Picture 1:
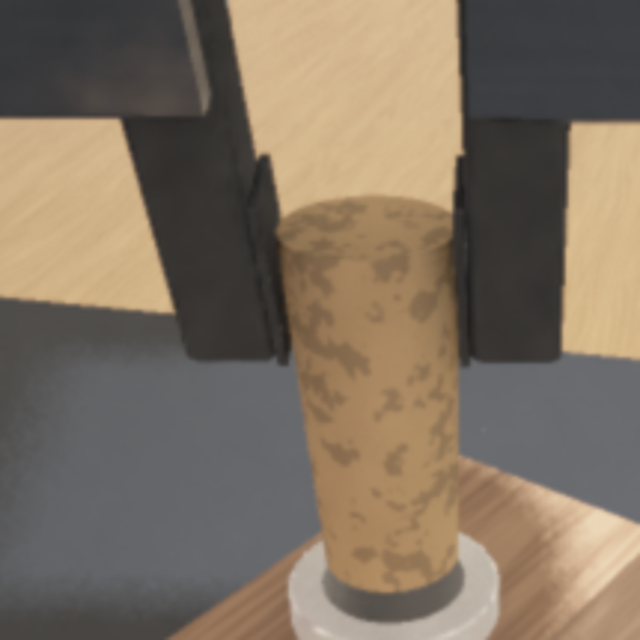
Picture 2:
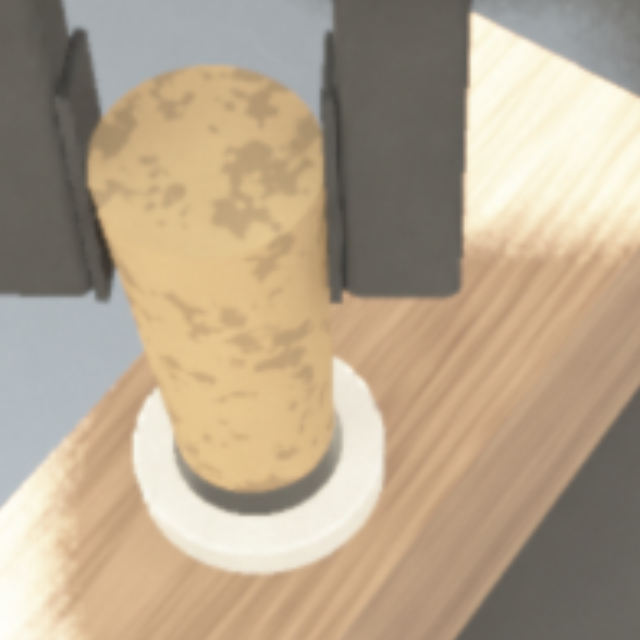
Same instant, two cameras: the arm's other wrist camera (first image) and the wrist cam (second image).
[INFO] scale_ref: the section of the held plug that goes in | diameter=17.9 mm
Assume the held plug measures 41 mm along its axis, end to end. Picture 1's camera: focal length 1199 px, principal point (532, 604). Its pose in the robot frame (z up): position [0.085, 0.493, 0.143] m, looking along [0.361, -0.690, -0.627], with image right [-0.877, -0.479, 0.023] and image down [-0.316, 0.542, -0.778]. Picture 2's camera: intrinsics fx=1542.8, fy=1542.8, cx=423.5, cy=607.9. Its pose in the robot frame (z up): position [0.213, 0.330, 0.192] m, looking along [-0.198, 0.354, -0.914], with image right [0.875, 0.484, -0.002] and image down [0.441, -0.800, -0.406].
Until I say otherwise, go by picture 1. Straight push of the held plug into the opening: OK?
Yes. It's lined up and straight, so slide it straight in.

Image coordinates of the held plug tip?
(392, 551)

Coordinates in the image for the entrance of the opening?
(394, 578)

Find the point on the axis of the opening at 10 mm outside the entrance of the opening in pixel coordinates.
(389, 513)

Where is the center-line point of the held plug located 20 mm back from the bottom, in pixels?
(381, 409)

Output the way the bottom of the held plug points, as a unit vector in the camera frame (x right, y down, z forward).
[-0.01, 0.79, 0.61]

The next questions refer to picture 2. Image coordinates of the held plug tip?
(254, 420)

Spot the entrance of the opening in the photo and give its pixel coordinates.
(258, 440)

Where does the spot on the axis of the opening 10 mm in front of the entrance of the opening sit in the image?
(248, 390)

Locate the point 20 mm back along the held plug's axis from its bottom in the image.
(234, 312)

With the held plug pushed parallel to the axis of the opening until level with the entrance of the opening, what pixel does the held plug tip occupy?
(258, 440)

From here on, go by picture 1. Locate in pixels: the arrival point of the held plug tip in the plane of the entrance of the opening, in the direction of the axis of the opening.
(394, 578)

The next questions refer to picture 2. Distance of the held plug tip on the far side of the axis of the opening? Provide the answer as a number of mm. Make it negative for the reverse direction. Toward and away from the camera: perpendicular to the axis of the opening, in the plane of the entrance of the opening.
0.0
